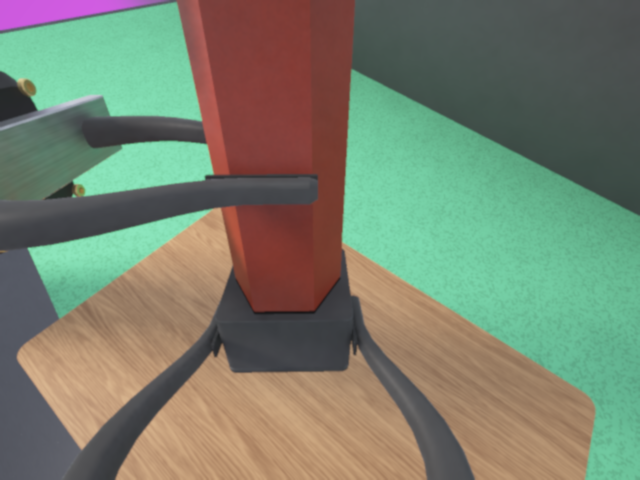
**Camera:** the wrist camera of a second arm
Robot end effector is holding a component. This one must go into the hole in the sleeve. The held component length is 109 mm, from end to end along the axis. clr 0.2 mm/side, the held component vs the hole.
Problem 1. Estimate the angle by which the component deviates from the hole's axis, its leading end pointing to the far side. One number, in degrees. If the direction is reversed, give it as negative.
0

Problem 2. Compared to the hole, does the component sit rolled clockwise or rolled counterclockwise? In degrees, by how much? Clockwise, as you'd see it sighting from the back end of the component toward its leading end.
0 degrees

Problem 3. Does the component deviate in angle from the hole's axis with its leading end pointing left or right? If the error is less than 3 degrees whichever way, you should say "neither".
neither
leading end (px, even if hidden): [288, 278]
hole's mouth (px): [288, 278]
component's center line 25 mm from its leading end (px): [283, 224]
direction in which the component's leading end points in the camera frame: [0.00, 0.82, 0.57]
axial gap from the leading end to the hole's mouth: 0.2 mm
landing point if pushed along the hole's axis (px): [288, 278]
